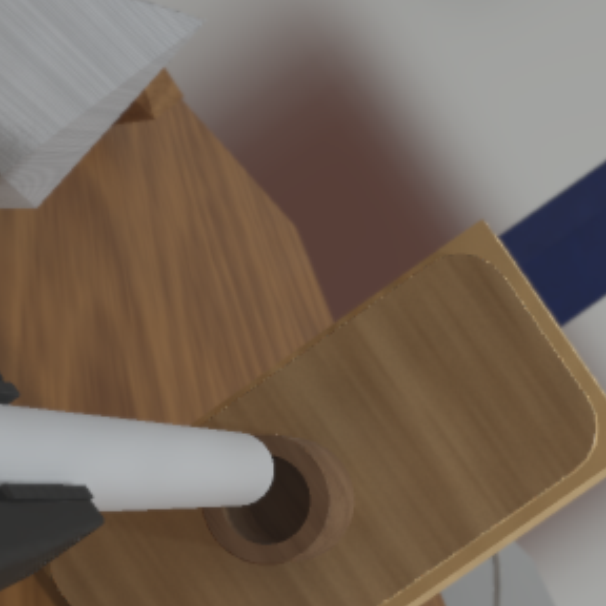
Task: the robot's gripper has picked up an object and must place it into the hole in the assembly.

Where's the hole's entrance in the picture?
(265, 499)
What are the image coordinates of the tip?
(237, 469)
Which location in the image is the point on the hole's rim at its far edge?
(220, 498)
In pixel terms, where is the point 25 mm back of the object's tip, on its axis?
(173, 466)
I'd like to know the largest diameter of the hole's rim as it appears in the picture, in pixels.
91
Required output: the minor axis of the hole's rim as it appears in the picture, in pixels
88
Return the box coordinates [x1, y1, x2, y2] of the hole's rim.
[220, 454, 310, 544]
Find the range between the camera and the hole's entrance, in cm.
22.8 cm
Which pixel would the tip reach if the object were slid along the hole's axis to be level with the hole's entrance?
(253, 470)
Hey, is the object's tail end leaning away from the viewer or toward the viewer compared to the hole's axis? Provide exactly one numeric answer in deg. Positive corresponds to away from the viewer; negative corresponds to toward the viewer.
0
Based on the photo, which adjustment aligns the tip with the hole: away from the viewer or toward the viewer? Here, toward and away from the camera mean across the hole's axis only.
Toward
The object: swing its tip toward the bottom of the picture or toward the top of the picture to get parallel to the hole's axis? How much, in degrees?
0°
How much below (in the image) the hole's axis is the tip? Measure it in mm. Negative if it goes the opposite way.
-5.7
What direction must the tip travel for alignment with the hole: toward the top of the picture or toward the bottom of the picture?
Down
